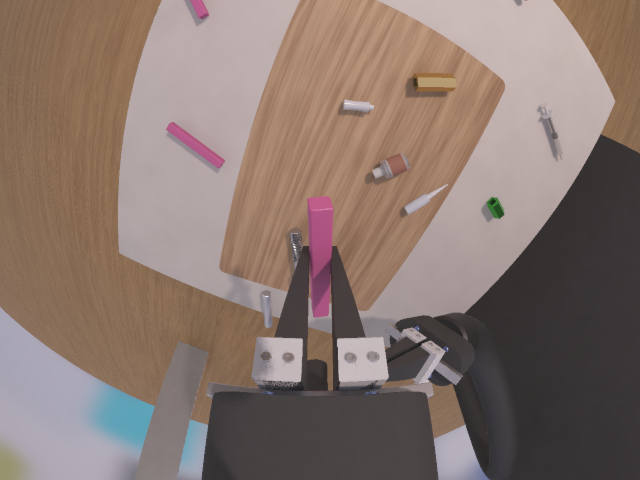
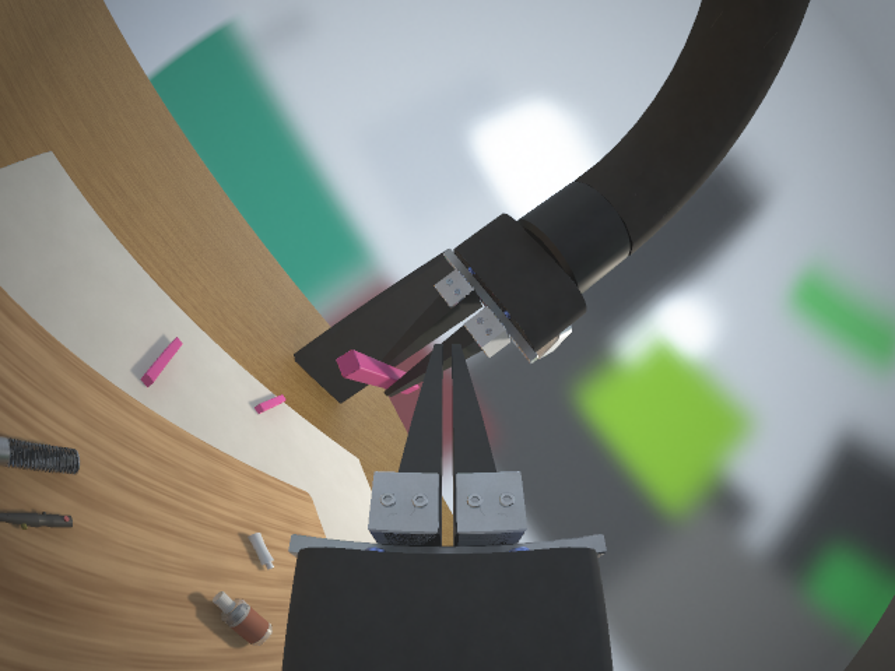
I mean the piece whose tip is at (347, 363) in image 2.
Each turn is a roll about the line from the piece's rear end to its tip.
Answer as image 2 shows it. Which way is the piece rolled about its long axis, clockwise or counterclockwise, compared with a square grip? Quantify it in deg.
clockwise, 9°

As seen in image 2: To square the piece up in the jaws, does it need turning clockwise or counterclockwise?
counterclockwise
